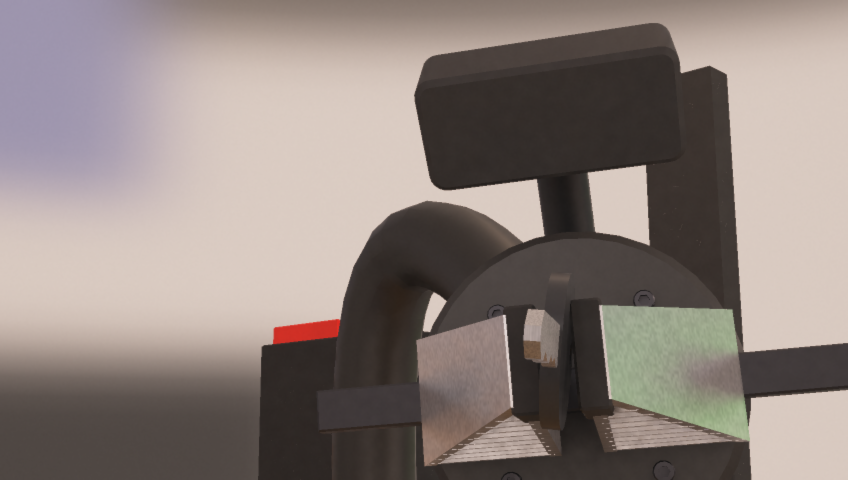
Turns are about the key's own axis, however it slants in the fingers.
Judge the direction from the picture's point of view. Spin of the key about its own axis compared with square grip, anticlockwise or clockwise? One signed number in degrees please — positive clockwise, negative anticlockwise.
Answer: 10
